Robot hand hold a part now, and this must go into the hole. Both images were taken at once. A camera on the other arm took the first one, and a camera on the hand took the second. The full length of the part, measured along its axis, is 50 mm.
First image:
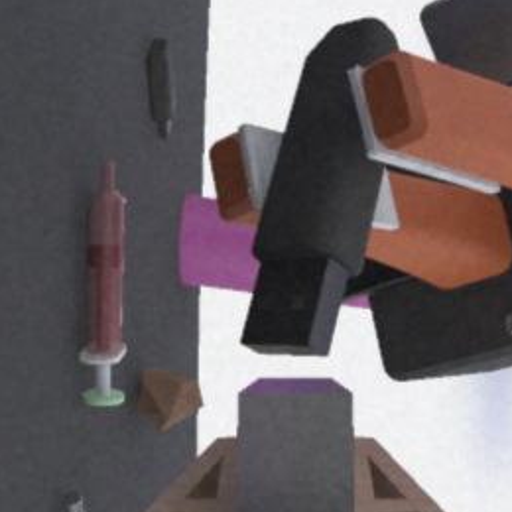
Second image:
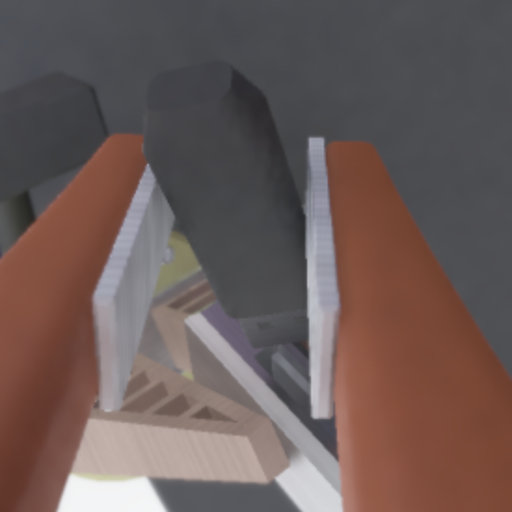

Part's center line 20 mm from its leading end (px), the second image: (257, 250)
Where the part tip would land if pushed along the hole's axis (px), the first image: (282, 409)
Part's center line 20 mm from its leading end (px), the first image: (318, 210)
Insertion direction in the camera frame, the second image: [0.04, 0.84, 0.54]

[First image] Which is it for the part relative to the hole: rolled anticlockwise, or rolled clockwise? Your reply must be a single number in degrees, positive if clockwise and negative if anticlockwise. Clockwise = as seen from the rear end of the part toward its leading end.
-51

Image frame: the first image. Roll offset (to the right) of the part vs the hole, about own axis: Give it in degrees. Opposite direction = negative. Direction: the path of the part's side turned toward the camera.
51

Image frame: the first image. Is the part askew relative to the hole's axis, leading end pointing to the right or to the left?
Left

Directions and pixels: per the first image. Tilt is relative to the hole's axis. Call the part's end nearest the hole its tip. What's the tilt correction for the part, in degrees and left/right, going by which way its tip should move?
14° right
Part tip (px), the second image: (291, 330)
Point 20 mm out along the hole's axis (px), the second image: (284, 282)
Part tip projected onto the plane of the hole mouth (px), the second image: (292, 363)

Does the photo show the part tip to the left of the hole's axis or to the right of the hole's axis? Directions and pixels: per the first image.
Left

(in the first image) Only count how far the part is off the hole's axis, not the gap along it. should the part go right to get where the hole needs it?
yes
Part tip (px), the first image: (282, 350)
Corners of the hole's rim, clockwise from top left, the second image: (252, 356), (276, 340), (327, 391), (303, 410)
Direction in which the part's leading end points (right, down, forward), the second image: [0.23, 0.73, 0.64]
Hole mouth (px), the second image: (289, 373)
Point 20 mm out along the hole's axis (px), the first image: (295, 263)

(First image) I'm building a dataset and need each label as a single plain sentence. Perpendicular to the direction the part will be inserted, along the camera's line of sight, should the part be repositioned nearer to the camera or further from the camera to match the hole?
It should be repositioned further from the camera.
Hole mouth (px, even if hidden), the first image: (295, 411)
